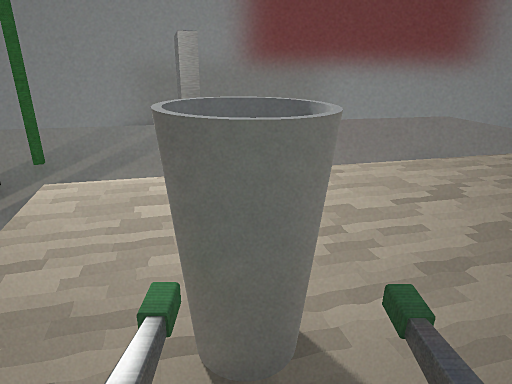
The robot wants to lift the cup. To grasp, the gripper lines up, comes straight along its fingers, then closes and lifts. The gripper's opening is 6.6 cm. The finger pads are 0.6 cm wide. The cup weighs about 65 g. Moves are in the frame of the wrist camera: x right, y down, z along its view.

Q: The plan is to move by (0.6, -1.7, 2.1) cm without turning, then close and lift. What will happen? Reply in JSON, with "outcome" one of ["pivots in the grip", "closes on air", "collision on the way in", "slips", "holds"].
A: {"outcome": "collision on the way in"}

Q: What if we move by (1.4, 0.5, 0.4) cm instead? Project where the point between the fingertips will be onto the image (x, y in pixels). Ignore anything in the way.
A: (322, 304)

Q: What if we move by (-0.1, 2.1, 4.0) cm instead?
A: (271, 312)

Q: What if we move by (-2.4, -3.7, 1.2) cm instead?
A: (213, 181)

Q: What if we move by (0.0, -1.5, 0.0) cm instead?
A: (282, 247)
